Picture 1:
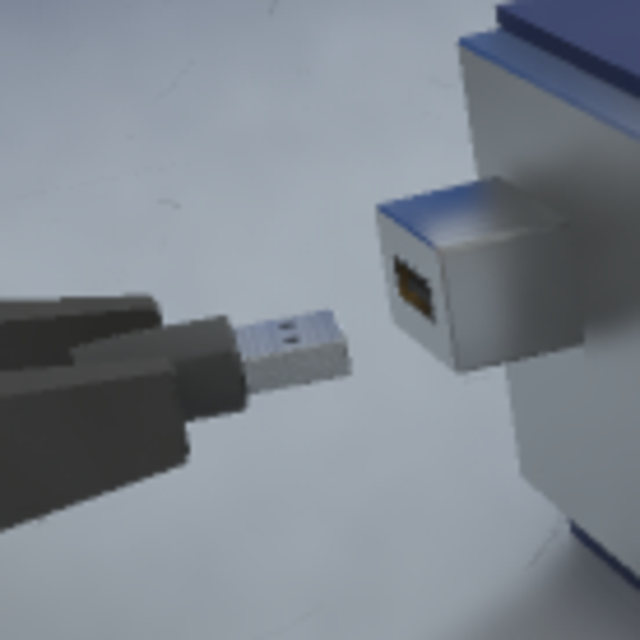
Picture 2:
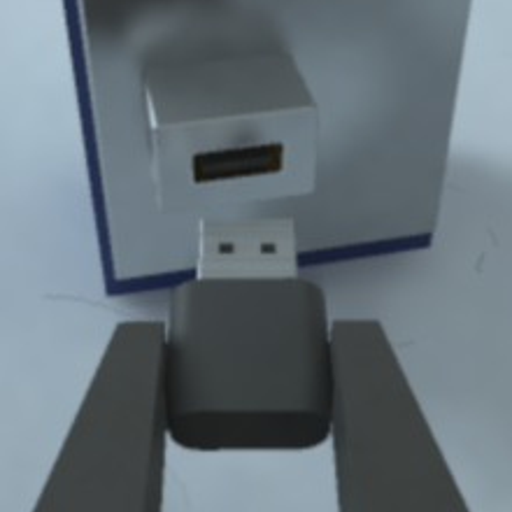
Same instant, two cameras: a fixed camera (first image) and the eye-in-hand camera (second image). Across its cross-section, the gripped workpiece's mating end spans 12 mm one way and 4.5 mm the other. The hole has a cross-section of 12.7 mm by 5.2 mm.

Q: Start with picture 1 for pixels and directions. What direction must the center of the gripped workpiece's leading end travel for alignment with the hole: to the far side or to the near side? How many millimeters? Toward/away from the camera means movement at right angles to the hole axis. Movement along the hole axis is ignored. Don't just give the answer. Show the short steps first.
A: Picture 1: leading end at (342, 341), hole at (414, 288)
Picture 2: leading end at (247, 230), hole at (238, 162)
Let g be the gap along the axis, d the offset away from picture 1's camera, and s the offset downward in picture 1
s ≈ 4.0 mm
In picture 1 it looks 9.2 mm out along the axis: 0.96 g + 0.27 d = 9.2
In picture 2 it looks -1.6 mm across the axis (right is positive): -1.0 d + 0.1 s = -1.6
Solving: g = 9.0 mm, d = 2.0 mm
Answer: 2.0 mm to the near side

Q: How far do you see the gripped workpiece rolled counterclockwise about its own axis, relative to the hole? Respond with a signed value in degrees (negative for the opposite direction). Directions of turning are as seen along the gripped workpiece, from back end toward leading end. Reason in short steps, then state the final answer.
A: Across its leading end, its midline runs from (339, 323) to (346, 359)
Matched to the hole, that would run from (339, 323) to (346, 359)
So it's rolled about 0°
Answer: 0

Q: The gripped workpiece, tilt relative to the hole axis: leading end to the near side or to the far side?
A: Near side
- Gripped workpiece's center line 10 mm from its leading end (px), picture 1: (255, 358)
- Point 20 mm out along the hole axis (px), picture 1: (245, 328)
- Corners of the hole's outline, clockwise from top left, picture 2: (191, 153), (283, 141), (282, 171), (193, 183)
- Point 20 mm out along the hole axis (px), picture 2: (270, 262)
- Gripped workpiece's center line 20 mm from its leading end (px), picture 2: (248, 351)
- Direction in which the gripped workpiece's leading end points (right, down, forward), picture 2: [0.00, -0.60, 0.80]
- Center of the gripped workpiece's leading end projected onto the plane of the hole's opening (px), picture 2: (234, 188)
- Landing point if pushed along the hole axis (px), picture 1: (417, 323)
